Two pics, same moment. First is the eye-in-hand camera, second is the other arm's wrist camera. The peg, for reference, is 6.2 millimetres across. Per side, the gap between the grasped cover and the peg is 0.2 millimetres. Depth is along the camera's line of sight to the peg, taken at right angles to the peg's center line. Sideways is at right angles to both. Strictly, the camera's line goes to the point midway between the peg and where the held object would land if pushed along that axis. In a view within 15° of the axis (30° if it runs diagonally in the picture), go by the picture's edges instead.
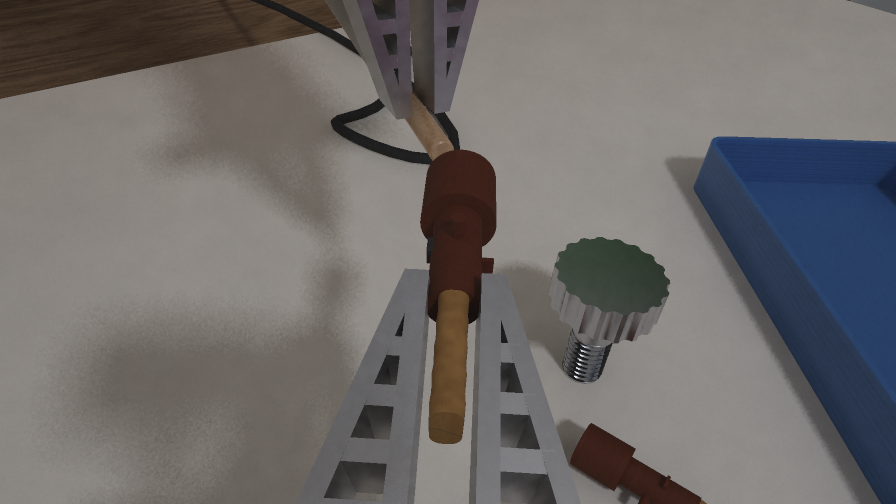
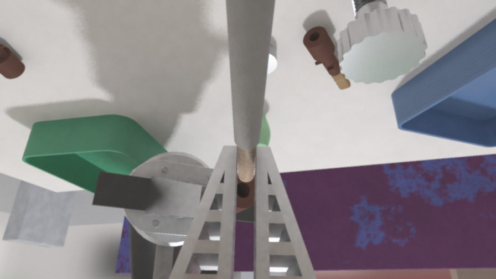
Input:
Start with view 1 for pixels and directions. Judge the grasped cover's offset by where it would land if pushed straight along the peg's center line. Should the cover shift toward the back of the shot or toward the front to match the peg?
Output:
Toward the back
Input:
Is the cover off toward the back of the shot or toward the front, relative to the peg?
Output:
Toward the front
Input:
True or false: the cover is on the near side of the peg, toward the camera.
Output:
True
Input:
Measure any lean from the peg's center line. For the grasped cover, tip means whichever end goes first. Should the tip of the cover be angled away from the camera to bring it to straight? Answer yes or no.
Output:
no
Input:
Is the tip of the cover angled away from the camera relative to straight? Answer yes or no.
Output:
yes
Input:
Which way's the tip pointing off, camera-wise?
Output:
Away from the camera.
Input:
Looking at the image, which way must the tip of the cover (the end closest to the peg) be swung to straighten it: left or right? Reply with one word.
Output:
left
